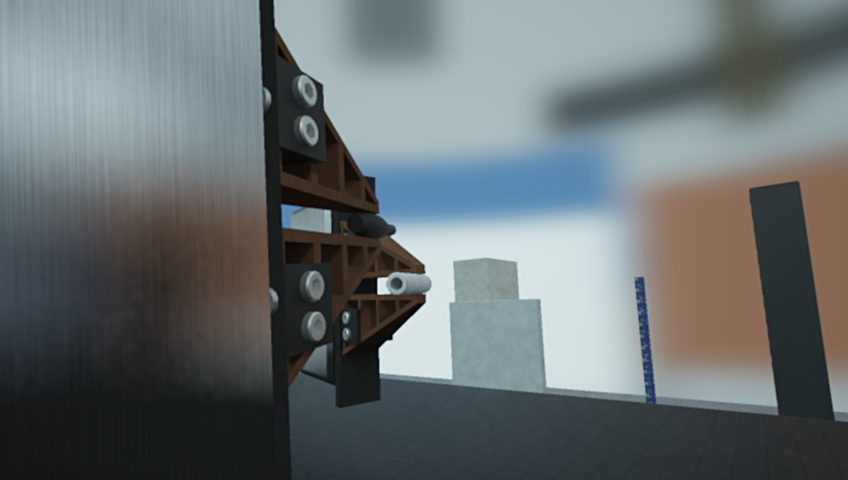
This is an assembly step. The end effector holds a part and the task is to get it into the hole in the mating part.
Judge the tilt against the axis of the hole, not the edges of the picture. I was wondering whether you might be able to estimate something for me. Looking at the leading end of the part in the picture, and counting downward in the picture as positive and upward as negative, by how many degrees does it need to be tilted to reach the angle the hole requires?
+3°
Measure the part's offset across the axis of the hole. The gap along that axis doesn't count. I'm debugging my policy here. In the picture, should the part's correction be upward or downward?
Downward
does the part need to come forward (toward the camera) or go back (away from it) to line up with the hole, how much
forward, 5.6 mm
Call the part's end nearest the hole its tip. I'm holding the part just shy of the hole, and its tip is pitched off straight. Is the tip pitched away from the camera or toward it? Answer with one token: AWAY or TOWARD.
AWAY
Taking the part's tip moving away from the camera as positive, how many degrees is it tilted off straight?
5°
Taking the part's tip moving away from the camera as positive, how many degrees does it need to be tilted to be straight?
-5°
